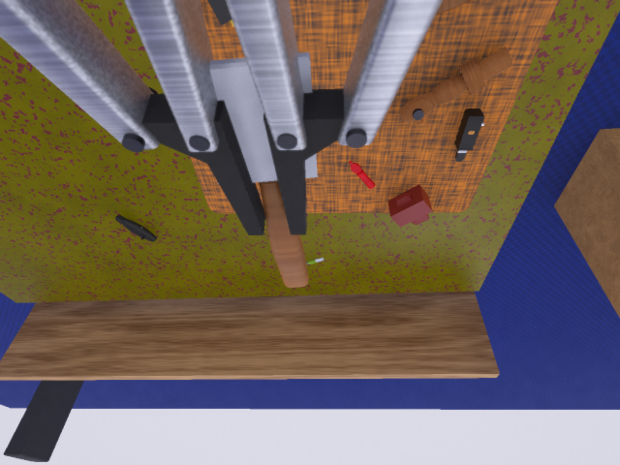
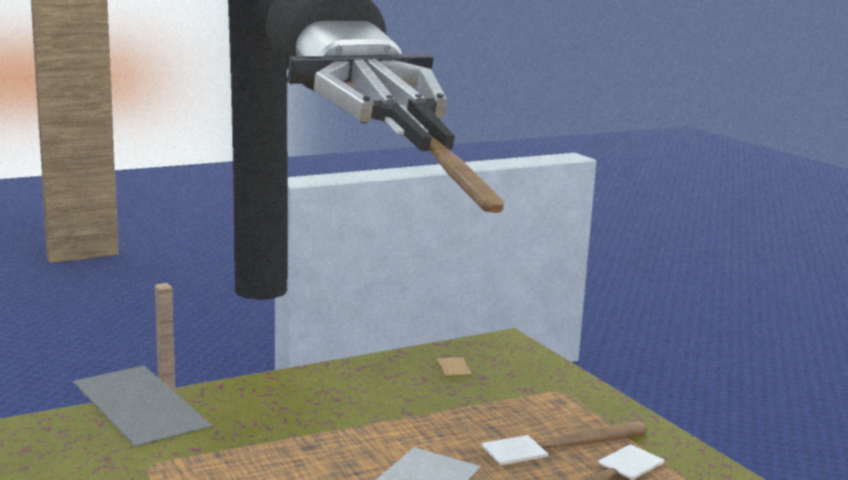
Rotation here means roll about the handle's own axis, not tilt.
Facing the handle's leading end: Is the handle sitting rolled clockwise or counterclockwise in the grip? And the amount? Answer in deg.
5° clockwise
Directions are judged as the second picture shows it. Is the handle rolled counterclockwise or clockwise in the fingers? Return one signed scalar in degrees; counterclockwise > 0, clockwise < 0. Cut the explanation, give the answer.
-5
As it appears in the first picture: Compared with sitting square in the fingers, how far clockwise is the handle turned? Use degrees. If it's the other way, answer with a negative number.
-5
